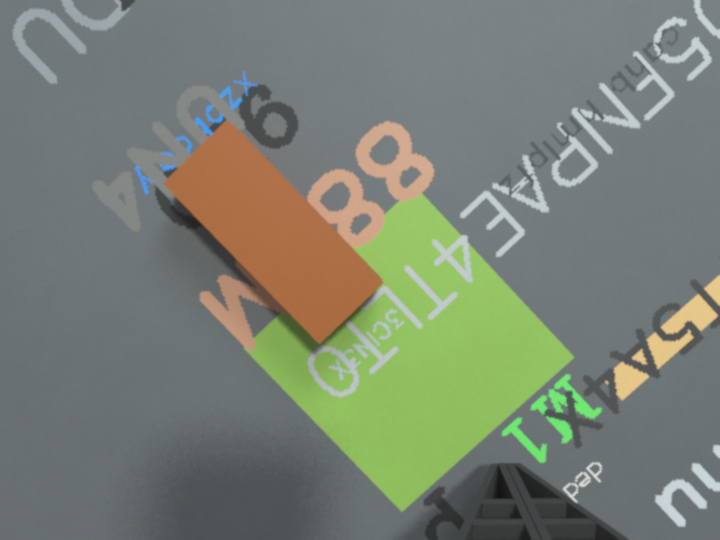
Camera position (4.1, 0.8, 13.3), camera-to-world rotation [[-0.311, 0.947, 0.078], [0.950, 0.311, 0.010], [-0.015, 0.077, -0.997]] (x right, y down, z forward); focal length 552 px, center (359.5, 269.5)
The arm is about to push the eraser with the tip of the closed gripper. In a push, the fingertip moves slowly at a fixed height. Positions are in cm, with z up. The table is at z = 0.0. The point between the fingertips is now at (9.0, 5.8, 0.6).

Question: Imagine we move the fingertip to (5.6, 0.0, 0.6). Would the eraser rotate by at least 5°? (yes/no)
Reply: no
